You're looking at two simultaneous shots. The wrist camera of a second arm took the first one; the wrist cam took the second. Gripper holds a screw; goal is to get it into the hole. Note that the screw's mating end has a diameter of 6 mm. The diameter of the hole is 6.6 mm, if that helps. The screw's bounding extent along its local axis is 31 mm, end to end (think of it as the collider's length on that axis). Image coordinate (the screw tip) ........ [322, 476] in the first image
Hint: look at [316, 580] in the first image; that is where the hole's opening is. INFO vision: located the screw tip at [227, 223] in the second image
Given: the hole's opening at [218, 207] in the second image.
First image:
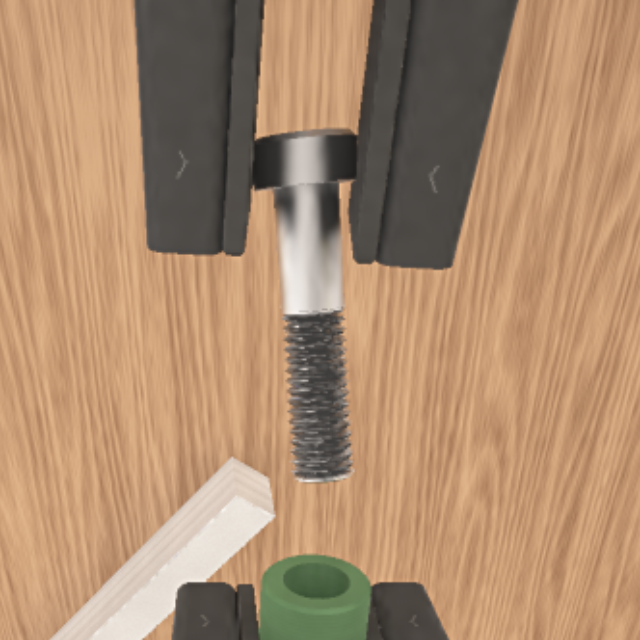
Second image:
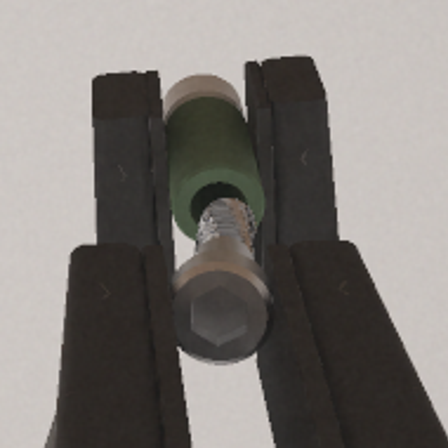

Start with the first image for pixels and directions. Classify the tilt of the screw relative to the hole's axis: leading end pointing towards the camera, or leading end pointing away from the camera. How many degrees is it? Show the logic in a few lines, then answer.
If it were straight, the screw would be seen about 63° from end-on
It's seen about 77° from end-on
Its back end leans 77 - 63 = 14° away from the camera, so its leading end points towards the camera
Answer: Towards, 14 deg
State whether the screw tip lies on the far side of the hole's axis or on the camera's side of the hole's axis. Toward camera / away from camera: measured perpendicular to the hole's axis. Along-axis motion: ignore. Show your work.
The first image: leading end at [322, 476], hole at [316, 580]
The second image: leading end at [227, 223], hole at [218, 207]
Let g be the gap along the axis, d the offset away from the first image's camera, and s the offset to the right in the first image
s ≈ -0.2 mm
In the first image it looks 10.0 mm out along the axis: 0.85 g + 0.53 d = 10.0
In the second image it looks 1.9 mm out along the axis: 0.48 g - 0.85 d + 0.23 s = 1.9
Solving: g = 9.8 mm, d = 3.2 mm
Answer: Far side
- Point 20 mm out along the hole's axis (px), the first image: [332, 389]
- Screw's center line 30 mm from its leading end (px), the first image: [303, 142]
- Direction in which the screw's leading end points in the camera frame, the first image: [0.10, 0.95, 0.28]
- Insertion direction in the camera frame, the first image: [0.00, 0.86, 0.52]
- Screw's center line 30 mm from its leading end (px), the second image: [219, 313]
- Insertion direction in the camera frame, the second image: [0.03, -0.47, 0.88]
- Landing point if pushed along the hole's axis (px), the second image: [219, 182]
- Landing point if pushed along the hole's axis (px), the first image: [315, 563]
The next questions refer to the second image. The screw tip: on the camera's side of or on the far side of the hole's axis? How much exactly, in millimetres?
Camera's side, 3.2 mm
